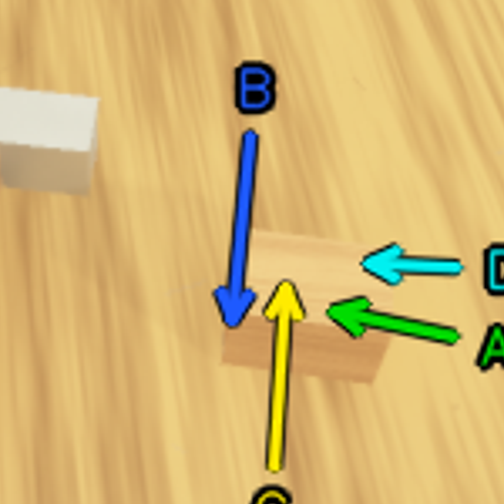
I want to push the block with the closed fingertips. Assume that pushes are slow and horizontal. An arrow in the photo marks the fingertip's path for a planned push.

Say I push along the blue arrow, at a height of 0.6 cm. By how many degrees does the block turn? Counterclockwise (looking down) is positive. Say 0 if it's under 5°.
66
